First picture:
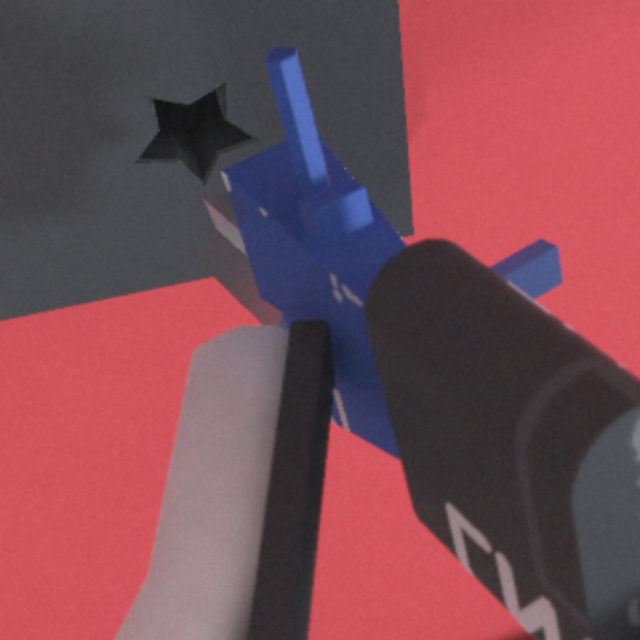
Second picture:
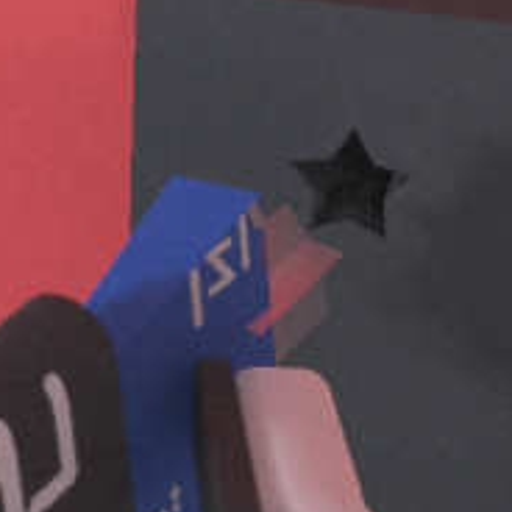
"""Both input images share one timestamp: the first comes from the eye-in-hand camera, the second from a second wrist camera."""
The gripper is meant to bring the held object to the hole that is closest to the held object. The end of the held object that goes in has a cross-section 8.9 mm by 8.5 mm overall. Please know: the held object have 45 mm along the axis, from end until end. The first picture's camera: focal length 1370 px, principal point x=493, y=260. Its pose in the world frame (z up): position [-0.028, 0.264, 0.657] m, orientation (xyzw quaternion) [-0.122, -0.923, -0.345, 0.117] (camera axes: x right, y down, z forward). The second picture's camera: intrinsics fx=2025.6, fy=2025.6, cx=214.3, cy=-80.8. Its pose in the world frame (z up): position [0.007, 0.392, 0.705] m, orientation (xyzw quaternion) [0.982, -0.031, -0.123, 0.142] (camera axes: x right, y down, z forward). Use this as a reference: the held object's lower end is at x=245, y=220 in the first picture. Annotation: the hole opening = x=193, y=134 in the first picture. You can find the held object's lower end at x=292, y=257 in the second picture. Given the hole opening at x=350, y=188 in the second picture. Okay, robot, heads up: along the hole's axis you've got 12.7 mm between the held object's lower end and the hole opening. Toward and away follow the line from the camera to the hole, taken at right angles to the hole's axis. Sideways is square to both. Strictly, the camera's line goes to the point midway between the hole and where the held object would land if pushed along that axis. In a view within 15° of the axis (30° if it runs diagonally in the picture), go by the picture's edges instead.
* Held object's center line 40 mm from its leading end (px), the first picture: x=580, y=515
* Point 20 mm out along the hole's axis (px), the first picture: x=233, y=287
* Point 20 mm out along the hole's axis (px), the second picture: x=301, y=307
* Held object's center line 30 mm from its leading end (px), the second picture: x=45, y=487
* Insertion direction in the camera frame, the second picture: [0.23, -0.29, 0.93]
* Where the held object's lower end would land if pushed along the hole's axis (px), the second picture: x=324, y=186
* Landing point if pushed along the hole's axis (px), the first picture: x=219, y=129

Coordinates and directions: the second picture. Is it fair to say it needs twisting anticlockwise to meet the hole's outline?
No

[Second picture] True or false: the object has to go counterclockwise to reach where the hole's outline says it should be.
False.

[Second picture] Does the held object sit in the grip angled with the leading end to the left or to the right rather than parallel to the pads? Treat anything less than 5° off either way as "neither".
Right

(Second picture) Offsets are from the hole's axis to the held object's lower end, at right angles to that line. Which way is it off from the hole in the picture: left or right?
Left

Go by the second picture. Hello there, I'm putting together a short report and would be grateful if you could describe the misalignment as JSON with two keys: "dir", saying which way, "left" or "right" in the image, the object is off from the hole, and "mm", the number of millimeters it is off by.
{"dir": "left", "mm": 2.0}

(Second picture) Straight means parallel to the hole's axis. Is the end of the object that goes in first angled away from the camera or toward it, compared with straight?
toward

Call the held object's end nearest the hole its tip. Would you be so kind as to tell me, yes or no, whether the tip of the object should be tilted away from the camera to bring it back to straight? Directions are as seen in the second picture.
Yes

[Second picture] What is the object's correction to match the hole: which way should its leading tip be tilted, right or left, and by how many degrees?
Left, 15.7 degrees

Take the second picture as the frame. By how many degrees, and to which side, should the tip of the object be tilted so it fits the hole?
15.7° to the left
